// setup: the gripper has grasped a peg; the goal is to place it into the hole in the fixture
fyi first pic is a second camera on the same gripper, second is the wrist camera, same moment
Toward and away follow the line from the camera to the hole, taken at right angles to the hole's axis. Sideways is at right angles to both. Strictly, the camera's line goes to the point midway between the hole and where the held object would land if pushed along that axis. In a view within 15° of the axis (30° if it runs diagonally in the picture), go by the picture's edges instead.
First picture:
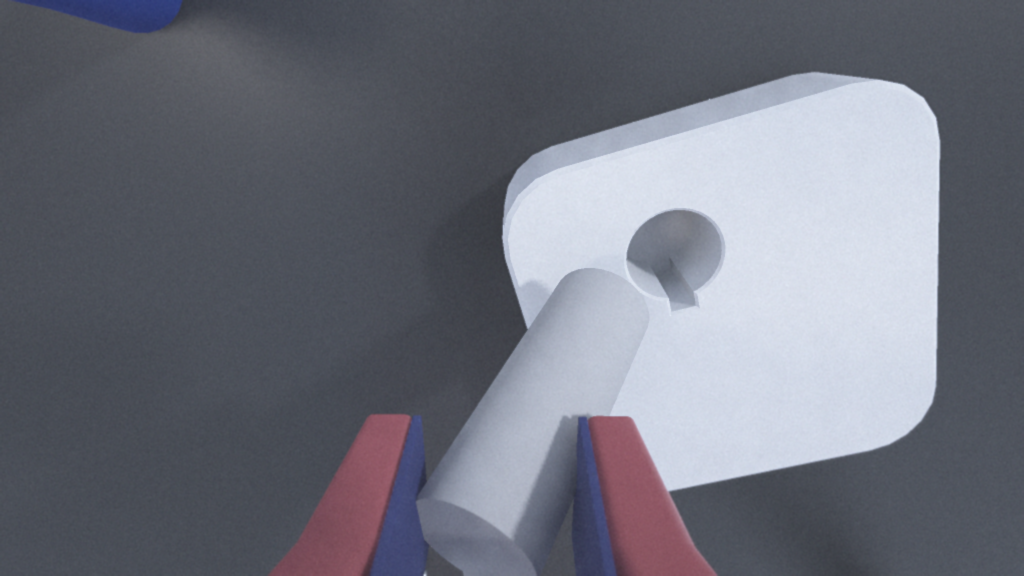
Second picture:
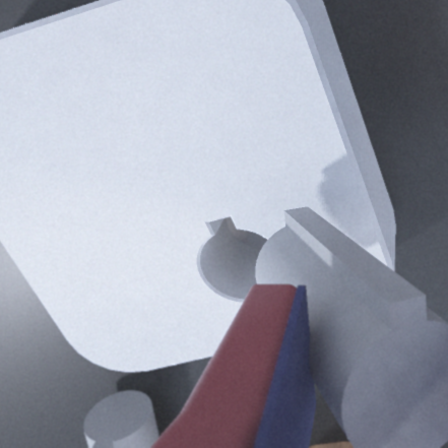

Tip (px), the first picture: (600, 308)
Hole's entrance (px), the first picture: (674, 256)
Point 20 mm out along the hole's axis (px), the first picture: (713, 310)
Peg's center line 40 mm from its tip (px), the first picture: (479, 530)
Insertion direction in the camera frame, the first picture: [0.02, -0.41, 0.91]
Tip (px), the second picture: (301, 266)
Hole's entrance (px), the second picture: (241, 266)
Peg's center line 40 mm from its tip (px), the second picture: (404, 383)
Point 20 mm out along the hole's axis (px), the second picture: (207, 342)
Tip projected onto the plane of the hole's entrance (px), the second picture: (308, 240)
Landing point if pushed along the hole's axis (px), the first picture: (594, 287)
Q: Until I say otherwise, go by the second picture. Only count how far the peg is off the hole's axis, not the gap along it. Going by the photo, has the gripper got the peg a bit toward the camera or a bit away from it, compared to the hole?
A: A bit toward the camera, 10 mm.
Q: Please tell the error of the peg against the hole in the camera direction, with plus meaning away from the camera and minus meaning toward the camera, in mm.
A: -10 mm
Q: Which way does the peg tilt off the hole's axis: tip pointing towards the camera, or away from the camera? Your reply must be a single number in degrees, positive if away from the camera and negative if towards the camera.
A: 24.1
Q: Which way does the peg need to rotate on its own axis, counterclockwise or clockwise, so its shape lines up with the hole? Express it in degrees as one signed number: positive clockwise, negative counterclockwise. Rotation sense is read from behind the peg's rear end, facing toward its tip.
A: -16.1
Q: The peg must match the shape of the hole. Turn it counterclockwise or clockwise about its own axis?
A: Counterclockwise
